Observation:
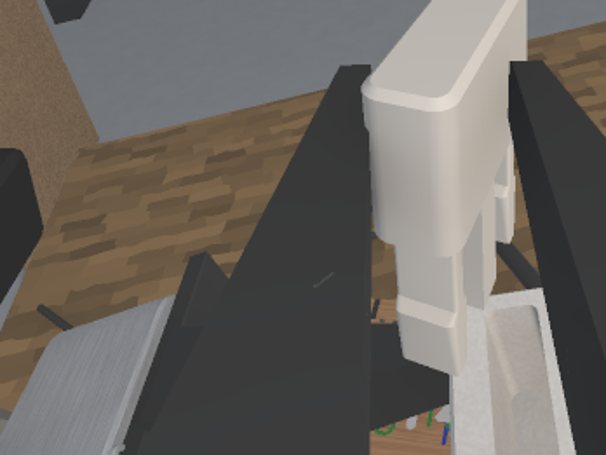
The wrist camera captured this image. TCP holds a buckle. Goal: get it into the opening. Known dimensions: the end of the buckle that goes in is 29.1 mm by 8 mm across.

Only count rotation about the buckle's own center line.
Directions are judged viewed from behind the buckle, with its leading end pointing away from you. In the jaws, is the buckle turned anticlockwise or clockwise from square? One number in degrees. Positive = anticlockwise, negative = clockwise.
-24
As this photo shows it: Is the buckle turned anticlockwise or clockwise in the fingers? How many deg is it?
clockwise, 24°
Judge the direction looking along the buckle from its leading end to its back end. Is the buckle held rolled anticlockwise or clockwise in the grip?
anticlockwise
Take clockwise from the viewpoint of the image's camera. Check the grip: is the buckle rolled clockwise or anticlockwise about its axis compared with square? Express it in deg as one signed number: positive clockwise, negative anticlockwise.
24
